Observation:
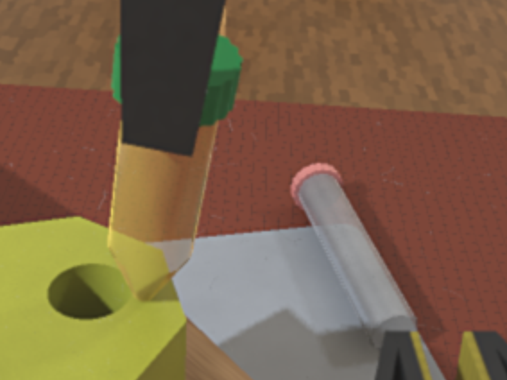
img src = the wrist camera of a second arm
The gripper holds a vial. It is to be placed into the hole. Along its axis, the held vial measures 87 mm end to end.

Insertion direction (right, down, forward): [-0.05, 0.83, 0.56]
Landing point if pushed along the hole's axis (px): [143, 295]

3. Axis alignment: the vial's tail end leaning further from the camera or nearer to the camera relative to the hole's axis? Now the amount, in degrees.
7 deg nearer

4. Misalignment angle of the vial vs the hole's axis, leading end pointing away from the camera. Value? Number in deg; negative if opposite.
7
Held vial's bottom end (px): [143, 294]
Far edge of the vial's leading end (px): [142, 286]
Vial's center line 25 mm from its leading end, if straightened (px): [142, 229]

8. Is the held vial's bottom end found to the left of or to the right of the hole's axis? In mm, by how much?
16.2 mm right

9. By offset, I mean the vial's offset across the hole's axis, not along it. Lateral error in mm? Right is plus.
16.2 mm
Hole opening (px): [89, 290]

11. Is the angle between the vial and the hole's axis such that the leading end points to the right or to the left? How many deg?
6 deg left

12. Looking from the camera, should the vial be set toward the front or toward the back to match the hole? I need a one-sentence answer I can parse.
It should be set toward the back.

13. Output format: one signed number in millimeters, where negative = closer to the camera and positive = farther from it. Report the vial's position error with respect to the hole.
-3.8
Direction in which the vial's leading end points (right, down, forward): [-0.17, 0.75, 0.63]

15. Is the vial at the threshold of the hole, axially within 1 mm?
Yes
